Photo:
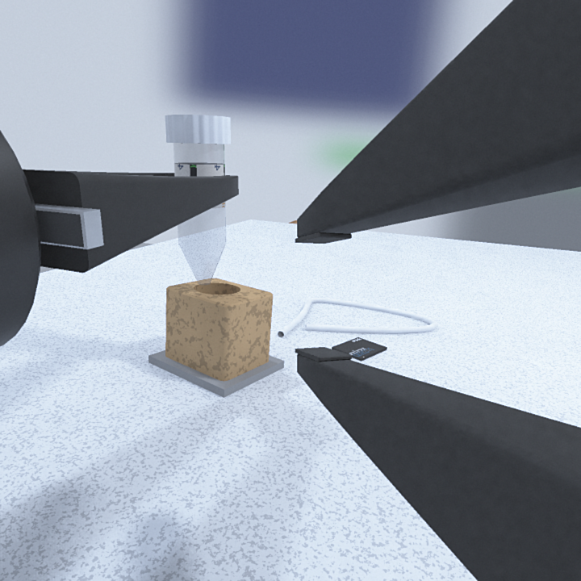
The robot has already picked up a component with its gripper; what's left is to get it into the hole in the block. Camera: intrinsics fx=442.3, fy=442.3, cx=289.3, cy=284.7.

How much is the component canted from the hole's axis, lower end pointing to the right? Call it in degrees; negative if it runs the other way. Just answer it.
4
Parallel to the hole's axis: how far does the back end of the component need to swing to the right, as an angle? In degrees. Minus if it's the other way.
4
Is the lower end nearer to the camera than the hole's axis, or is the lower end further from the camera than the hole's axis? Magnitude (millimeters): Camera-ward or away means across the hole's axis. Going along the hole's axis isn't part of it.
Unclear from this view: probably between 9 mm nearer and 1 mm further. I'd look again from closer, or from another side.
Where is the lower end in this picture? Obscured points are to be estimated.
(204, 283)
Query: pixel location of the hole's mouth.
(217, 288)
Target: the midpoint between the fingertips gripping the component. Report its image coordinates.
(207, 183)
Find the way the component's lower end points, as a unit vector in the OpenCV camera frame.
[-0.02, 0.95, 0.30]
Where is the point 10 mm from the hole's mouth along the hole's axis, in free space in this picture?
(217, 271)
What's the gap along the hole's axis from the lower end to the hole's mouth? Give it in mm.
4 mm
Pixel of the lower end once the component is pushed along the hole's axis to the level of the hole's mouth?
(204, 291)
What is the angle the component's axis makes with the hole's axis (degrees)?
5
